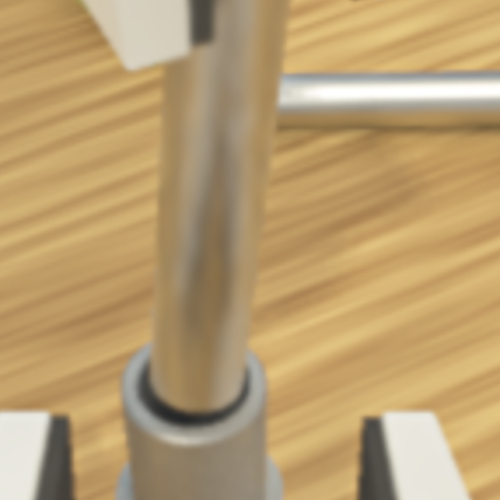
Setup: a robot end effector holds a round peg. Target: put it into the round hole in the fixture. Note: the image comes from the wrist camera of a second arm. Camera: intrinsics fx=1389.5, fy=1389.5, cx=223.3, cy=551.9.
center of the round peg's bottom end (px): (197, 376)
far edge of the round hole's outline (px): (191, 341)
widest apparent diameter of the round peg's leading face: 94 px
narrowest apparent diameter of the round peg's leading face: 69 px
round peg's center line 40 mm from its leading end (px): (226, 33)
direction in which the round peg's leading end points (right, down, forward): [-0.07, 0.58, 0.81]
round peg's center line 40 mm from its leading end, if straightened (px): (180, 43)
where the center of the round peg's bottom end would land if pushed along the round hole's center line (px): (197, 390)
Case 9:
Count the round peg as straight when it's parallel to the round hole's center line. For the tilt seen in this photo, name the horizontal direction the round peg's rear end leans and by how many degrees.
Right, 5°
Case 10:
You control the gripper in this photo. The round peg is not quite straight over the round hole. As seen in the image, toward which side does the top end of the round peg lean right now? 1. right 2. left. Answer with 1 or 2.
1
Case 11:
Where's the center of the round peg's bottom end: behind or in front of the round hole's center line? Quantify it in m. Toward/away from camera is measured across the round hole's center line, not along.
in front, 0.0011 m
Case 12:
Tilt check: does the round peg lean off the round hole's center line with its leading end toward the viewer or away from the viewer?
toward
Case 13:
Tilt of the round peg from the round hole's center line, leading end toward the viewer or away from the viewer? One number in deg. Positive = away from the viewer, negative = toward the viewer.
-2
